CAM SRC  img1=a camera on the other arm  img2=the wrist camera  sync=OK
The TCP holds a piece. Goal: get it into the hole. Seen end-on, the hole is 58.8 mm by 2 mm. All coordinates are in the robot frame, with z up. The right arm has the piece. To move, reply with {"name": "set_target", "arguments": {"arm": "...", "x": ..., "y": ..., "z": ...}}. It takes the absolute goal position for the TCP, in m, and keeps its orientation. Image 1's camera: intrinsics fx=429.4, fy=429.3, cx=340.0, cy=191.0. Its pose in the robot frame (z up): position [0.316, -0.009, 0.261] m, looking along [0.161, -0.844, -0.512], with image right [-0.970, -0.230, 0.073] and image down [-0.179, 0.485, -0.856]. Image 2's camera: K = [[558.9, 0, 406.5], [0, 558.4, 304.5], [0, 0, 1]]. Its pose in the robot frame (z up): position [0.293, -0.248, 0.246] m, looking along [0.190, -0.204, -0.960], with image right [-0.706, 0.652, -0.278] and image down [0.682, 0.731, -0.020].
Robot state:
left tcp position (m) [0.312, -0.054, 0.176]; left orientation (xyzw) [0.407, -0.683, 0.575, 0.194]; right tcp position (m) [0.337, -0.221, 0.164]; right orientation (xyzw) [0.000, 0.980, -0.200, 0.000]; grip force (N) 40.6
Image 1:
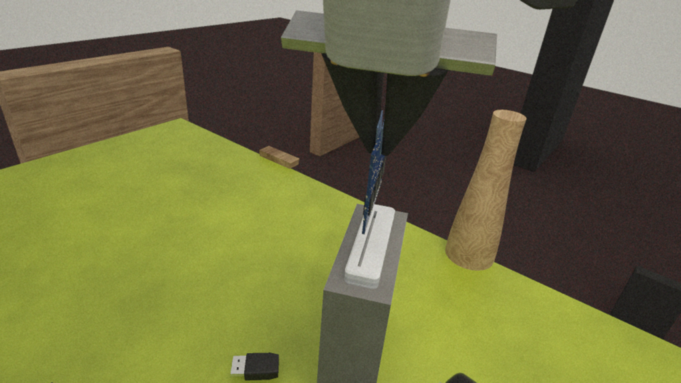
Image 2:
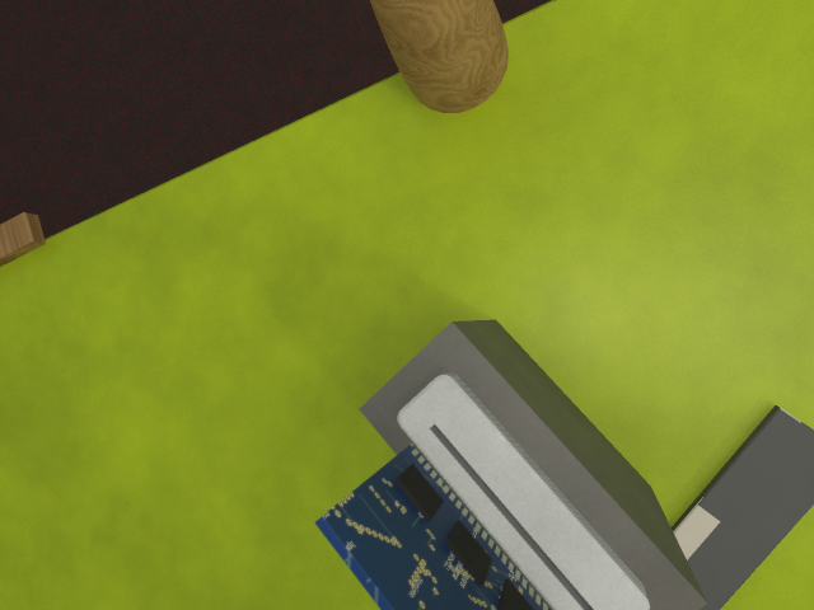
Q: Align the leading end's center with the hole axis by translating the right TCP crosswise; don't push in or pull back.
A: {"name": "set_target", "arguments": {"arm": "right", "x": 0.337, "y": -0.221, "z": 0.164}}
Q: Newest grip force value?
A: 40.6 N
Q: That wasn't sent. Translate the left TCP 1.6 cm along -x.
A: {"name": "set_target", "arguments": {"arm": "left", "x": 0.296, "y": -0.054, "z": 0.176}}
